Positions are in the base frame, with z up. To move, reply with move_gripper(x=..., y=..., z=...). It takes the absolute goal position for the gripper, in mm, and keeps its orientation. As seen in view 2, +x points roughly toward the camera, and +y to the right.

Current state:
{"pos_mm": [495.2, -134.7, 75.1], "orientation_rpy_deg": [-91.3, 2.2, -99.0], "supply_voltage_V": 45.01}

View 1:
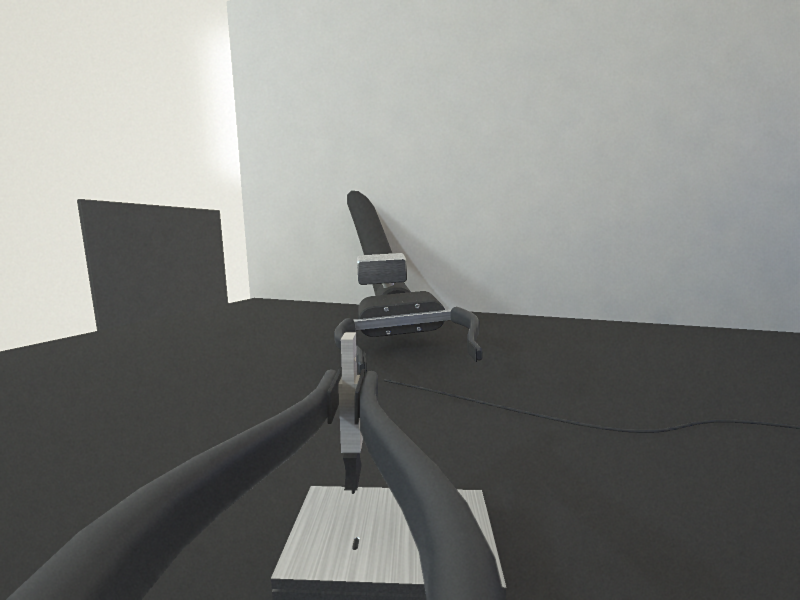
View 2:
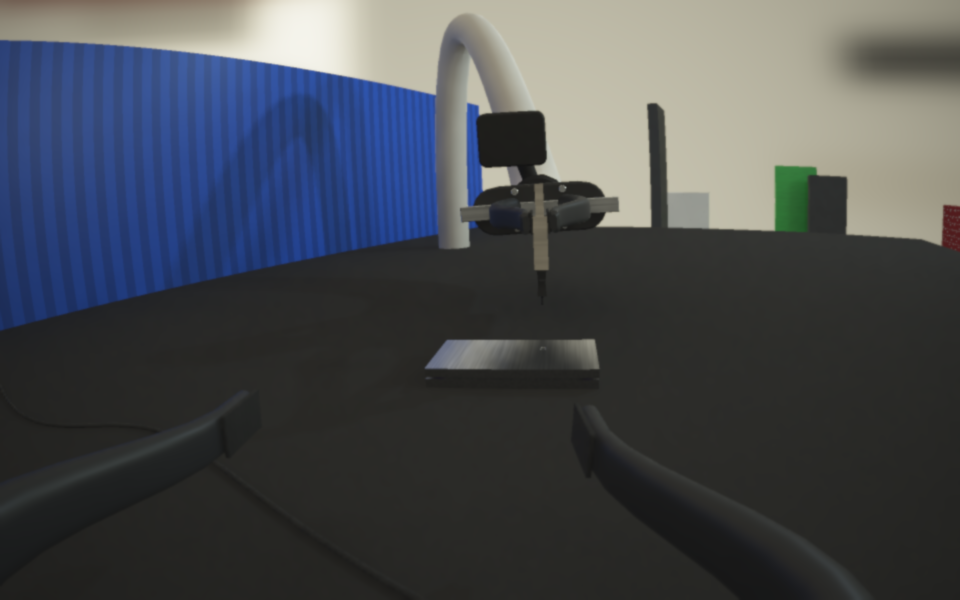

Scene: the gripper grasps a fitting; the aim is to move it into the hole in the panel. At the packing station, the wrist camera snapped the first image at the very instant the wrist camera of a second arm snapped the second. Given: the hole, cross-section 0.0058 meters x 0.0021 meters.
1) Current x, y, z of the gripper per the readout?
[495.2, -134.7, 75.1]

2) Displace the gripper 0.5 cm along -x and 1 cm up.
move_gripper(x=490.2, y=-134.7, z=85.1)
